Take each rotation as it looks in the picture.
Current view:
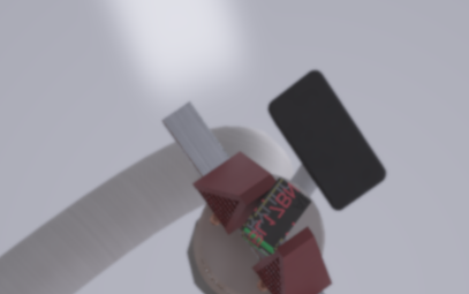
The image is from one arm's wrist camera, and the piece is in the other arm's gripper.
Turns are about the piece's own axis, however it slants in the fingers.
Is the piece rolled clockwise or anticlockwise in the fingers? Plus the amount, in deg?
17.8° anticlockwise
